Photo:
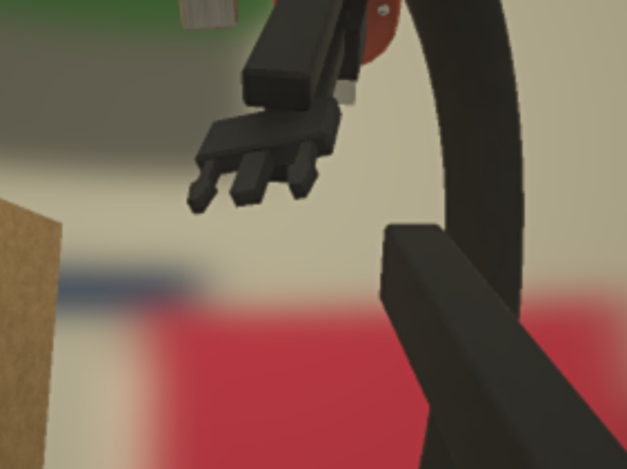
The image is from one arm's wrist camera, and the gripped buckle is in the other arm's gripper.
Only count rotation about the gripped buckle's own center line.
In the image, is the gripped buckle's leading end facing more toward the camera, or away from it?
Toward
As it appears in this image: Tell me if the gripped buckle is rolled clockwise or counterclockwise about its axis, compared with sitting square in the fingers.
Counterclockwise
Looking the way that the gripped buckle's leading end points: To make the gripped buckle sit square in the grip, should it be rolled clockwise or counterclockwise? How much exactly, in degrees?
Counterclockwise, 19 degrees
